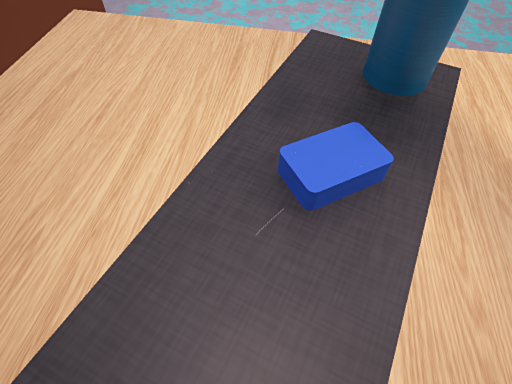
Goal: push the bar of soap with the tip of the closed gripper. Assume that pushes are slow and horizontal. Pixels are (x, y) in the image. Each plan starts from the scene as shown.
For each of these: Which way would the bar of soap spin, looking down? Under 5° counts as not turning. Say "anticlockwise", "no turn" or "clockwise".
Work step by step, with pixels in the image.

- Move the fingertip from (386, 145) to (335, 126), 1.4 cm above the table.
Center of mass: (333, 164)
Looking along the push, its line passes 5.0 cm right of the center of mass.
Pushing on the right turns it counterclockwise.
Answer: anticlockwise

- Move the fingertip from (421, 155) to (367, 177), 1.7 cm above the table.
Center of mass: (333, 164)
Looking along the push, its line passes 2.9 cm left of the center of mass.
Pushing on the left turns it clockwise.
Answer: clockwise

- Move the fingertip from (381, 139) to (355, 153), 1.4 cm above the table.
Center of mass: (333, 164)
Looking along the push, its line passes 0.2 cm left of the center of mass.
That leaves almost no lever to turn it.
Answer: no turn

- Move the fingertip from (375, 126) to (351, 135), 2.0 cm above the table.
Center of mass: (333, 164)
Looking along the push, its line passes 1.9 cm right of the center of mass.
Pushing on the right turns it counterclockwise.
Answer: anticlockwise

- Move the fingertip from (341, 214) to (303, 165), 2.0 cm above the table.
Center of mass: (333, 164)
Looking along the push, its line passes 3.0 cm left of the center of mass.
Pushing on the left turns it clockwise.
Answer: clockwise

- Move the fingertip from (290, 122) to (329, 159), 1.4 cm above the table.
Center of mass: (333, 164)
The line of the push goes through the center of mass.
That leaves almost no lever to turn it.
Answer: no turn
